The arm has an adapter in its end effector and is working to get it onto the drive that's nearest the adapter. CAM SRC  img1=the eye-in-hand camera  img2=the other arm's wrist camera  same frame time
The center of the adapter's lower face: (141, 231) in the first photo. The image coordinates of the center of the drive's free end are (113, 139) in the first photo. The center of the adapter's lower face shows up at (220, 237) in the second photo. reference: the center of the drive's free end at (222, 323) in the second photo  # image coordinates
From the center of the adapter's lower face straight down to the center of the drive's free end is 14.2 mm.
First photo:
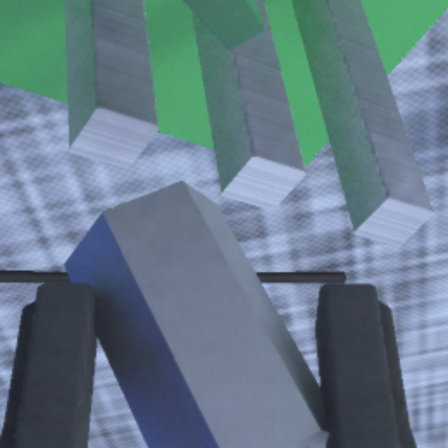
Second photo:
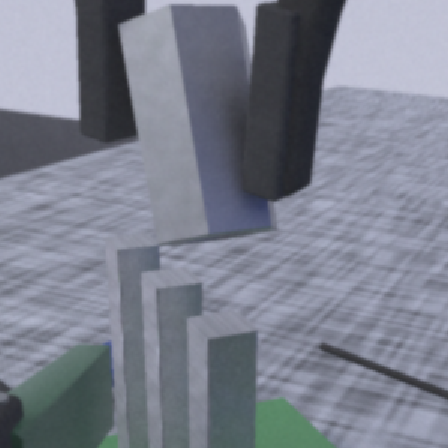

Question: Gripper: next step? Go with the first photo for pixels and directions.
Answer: Swing the adapter's back end 20° left and 11° closer to the camera, pivoting on its leading end. Turn it 29° clockwise, as seen from its back end. Move the adapter 2.6 mm left and 2.8 mm closer to the camera. Then guide it straight on.
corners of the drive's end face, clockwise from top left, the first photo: (97, 106), (160, 126), (128, 169), (67, 151)
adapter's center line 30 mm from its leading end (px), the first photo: (247, 439)
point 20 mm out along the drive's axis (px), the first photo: (122, 256)
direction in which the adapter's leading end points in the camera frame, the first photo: [-0.44, -0.75, 0.49]
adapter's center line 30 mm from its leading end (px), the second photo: (189, 55)
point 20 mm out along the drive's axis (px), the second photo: (222, 210)
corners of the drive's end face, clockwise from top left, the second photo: (186, 317), (236, 310), (259, 329), (207, 338)
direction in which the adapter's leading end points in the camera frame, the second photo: [0.15, 0.98, 0.12]
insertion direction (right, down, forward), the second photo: [-0.06, 0.90, 0.43]
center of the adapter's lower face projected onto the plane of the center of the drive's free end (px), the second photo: (220, 315)
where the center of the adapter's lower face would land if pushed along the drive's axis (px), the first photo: (133, 151)

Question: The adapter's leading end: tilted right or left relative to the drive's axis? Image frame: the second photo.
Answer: right

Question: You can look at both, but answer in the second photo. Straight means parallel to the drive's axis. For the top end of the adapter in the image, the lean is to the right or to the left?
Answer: left
